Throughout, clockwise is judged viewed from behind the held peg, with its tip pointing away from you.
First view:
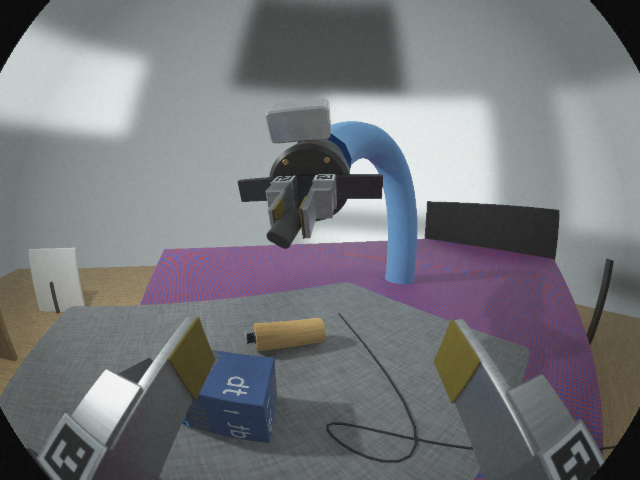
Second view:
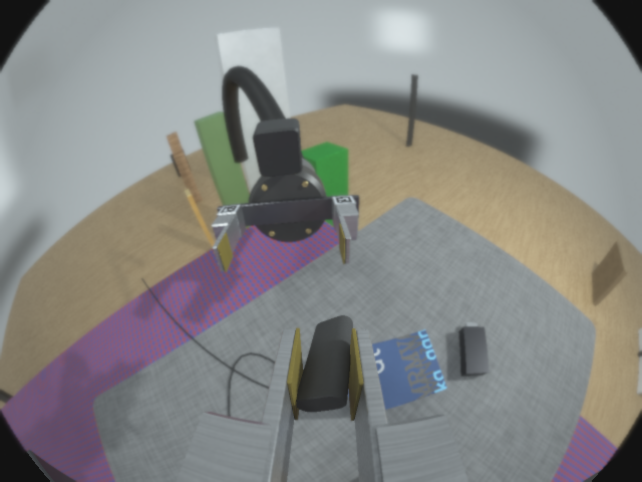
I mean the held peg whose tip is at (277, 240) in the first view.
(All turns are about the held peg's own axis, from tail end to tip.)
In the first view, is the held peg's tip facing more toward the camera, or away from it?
toward
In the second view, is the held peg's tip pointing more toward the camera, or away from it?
away
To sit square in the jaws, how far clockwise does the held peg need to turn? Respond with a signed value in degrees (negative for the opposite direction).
29
